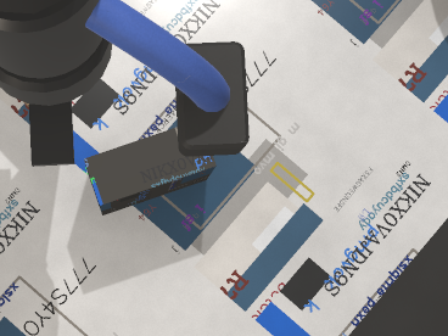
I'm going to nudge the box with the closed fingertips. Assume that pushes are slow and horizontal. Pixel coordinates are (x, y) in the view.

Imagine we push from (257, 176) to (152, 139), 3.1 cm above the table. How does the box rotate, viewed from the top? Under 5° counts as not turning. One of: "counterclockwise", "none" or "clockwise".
counterclockwise
